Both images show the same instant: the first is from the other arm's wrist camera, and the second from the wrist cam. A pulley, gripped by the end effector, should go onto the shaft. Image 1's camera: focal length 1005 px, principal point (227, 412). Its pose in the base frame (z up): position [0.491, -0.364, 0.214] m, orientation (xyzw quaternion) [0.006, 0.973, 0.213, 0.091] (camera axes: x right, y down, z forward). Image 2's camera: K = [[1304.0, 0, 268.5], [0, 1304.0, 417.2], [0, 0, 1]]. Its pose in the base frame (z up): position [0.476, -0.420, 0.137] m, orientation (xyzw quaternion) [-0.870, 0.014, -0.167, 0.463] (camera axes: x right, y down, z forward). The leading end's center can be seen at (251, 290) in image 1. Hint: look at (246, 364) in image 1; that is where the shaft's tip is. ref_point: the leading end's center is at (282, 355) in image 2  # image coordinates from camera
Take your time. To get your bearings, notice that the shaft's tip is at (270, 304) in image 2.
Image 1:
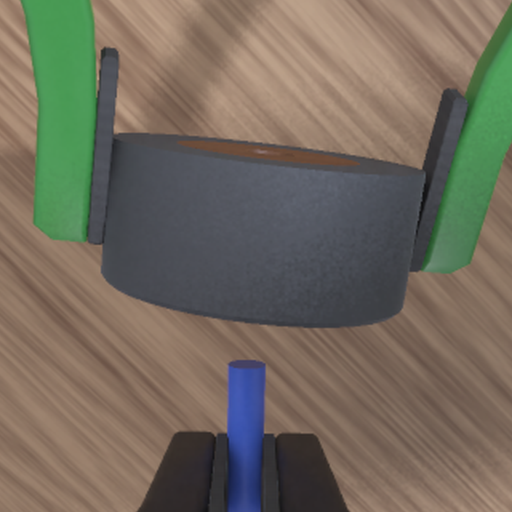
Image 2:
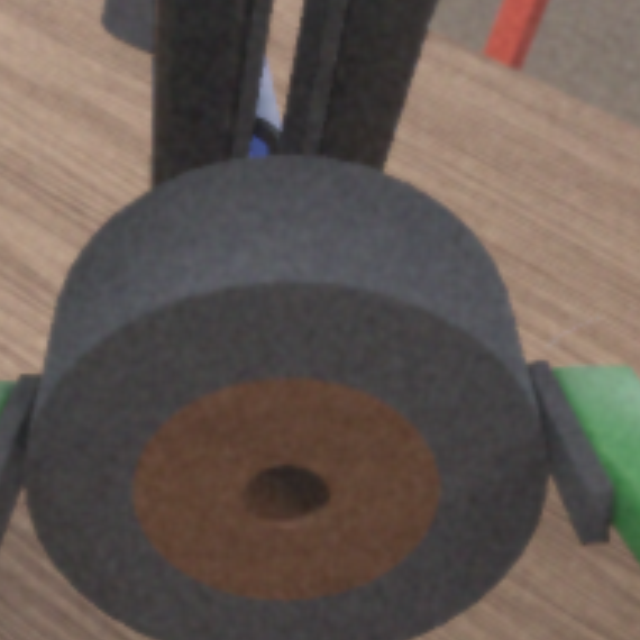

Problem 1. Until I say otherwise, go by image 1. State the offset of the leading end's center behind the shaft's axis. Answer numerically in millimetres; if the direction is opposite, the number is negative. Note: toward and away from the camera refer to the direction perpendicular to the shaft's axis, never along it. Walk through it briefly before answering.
Image 1: leading end at (251, 290), shaft at (246, 364)
Image 2: leading end at (282, 355), shaft at (270, 304)
Let g be the gap along the axis, d the offset away from image 1's camera, and s the offset to the right in image 1
s ≈ 0.5 mm
In image 1 it looks 10.4 mm out along the axis: 0.97 g + 0.25 d = 10.4
In image 2 it looks 4.8 mm out along the axis: 0.61 g + 0.76 d - 0.22 s = 4.8
Solving: g = 11.4 mm, d = -2.7 mm
So: -2.7
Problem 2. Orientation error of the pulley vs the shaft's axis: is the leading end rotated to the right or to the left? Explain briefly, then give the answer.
Leading end at (251, 290)
10 mm back along its center line: (260, 218)
If it were straight, that would be at (252, 218)
The difference has a component of 7.2 px to the right
At about 7.27 px/mm, that's 7.2 / 7.27 = 1.0 mm
Its tail end leans asin(1.0 / 10) = 6° that way, so its leading end points to the left
So: left
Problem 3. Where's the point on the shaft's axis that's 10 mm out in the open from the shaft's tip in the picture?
(248, 296)
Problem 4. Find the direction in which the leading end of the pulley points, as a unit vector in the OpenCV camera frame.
[-0.11, 0.94, 0.31]
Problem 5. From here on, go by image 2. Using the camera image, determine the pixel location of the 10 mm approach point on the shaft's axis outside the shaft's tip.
(281, 367)
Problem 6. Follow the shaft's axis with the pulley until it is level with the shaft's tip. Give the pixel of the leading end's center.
(269, 281)
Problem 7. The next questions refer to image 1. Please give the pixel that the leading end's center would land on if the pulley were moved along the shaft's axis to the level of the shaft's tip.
(250, 369)
